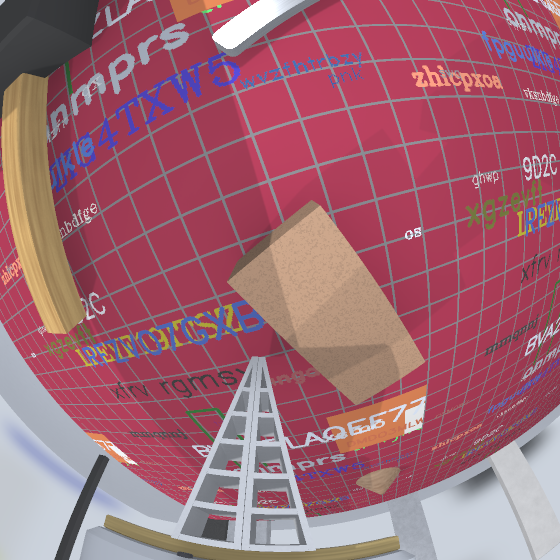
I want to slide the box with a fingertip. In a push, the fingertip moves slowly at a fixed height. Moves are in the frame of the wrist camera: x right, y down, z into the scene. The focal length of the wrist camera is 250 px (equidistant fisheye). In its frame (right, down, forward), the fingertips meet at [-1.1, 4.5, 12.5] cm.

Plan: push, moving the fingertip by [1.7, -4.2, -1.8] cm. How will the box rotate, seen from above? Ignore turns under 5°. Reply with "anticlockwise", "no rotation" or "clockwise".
clockwise
